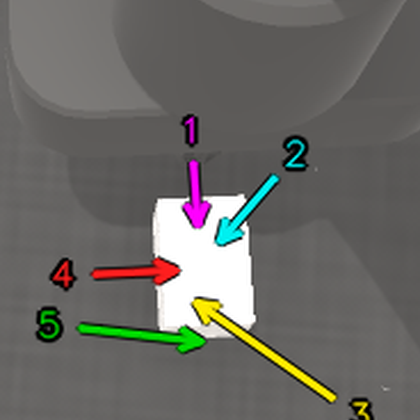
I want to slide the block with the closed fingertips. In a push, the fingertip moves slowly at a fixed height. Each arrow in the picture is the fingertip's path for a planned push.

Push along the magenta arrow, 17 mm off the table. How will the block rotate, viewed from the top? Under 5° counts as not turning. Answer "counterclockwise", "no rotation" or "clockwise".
no rotation
